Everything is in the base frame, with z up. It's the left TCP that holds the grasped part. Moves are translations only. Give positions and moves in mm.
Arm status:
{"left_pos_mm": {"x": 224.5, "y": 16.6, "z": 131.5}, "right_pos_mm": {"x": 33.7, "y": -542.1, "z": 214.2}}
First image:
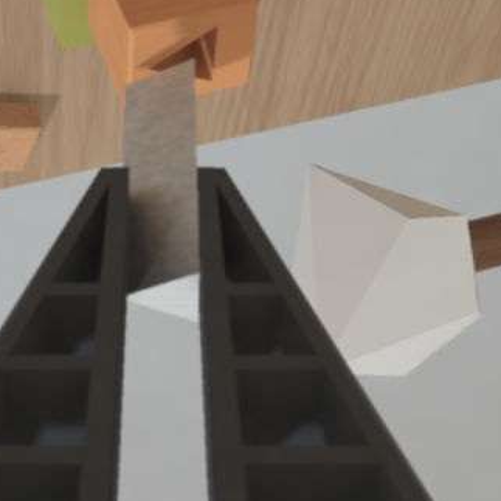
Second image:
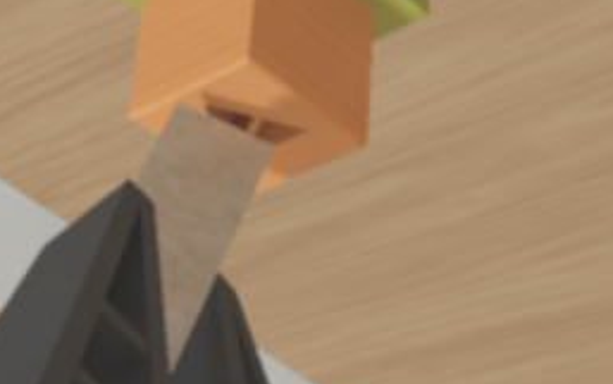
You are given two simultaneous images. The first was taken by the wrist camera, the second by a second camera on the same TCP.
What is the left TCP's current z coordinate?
131.5 mm
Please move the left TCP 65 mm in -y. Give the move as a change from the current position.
{"x": 0.0, "y": -65.0, "z": 0.0}
